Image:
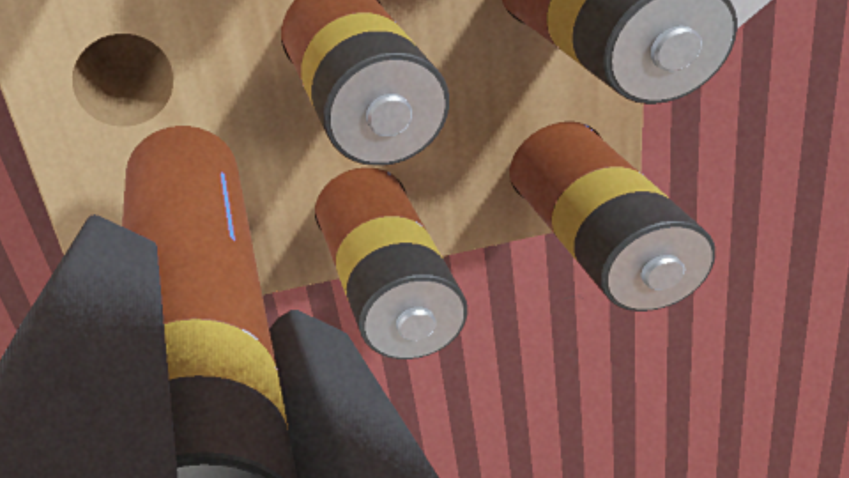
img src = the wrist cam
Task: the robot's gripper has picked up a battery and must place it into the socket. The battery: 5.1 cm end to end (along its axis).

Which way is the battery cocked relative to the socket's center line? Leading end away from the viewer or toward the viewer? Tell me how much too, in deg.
away, 1°
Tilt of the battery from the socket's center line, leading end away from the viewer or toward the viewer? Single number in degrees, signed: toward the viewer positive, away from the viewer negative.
-1
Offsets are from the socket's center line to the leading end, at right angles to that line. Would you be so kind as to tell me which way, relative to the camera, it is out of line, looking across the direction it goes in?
Away from the camera
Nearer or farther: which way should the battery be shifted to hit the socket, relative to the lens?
Nearer
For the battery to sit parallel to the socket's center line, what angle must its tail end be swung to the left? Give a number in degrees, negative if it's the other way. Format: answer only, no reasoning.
-1
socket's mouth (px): (123, 81)
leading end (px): (181, 174)
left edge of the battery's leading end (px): (125, 176)
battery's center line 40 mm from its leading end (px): (196, 418)
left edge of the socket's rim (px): (72, 83)
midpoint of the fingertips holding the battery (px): (184, 327)
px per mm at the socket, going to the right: 6.8
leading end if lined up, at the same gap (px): (121, 146)
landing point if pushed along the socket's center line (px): (174, 106)
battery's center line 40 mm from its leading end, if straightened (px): (208, 424)
